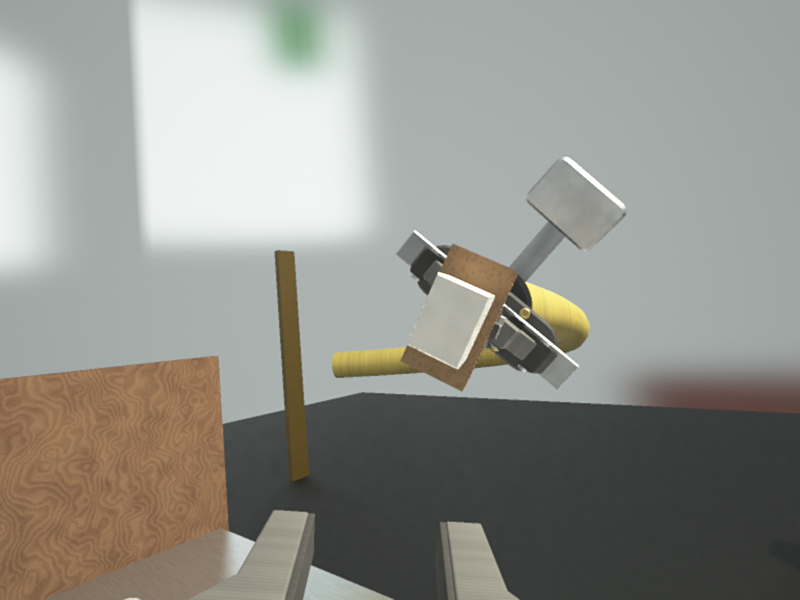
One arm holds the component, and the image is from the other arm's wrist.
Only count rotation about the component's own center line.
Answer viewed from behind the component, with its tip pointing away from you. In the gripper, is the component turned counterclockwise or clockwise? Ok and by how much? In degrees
16° clockwise
